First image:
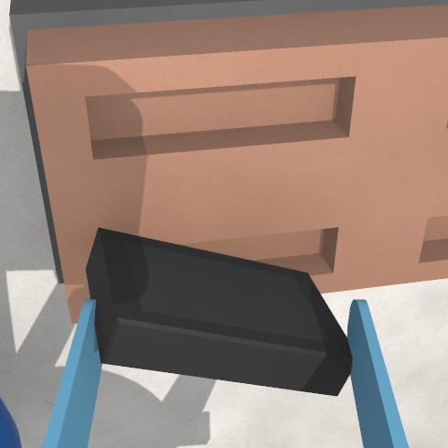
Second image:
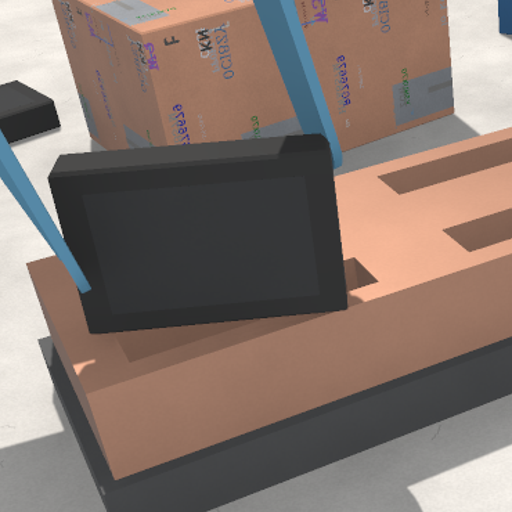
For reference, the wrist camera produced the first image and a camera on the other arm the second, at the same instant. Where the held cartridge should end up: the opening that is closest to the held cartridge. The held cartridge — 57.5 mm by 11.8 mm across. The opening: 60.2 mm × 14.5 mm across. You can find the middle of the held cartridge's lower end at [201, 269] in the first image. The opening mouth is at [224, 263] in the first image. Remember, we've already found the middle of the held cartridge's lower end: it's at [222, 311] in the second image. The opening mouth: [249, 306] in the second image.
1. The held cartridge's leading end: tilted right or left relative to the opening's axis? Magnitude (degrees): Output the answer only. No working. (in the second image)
left, 2°

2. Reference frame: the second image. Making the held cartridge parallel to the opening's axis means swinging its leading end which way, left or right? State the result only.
right

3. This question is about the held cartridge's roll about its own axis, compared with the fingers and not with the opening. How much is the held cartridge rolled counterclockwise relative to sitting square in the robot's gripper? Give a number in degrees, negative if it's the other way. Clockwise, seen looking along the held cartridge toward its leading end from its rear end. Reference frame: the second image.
-21

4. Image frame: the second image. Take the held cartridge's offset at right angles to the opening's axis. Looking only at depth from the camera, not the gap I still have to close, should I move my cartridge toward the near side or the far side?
Toward the far side.

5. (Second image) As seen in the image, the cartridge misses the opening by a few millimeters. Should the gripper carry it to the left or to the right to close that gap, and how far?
To the right, 6 mm

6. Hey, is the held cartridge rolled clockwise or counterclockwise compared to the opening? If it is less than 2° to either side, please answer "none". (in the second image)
clockwise

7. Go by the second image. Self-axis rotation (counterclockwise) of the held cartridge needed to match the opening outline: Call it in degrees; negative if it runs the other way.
22

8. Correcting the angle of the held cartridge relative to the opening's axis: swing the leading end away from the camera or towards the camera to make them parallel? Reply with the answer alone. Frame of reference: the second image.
away

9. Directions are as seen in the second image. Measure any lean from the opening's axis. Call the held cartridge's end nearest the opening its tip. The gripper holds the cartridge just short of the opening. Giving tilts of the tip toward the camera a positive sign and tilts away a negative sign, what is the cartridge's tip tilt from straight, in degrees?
+2°
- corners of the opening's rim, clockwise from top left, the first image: [104, 252], [338, 227], [333, 273], [110, 299]
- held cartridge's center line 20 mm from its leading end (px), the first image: [218, 314]
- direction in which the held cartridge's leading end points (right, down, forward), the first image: [-0.23, -0.60, 0.77]
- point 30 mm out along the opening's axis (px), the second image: [224, 188]
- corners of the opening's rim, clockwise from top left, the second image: [113, 332], [354, 257], [378, 281], [129, 362]
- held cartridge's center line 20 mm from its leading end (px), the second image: [207, 231]
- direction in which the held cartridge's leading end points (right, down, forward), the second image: [0.04, 0.83, 0.55]
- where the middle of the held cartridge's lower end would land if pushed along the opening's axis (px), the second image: [223, 315]
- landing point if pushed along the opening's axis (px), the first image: [200, 266]
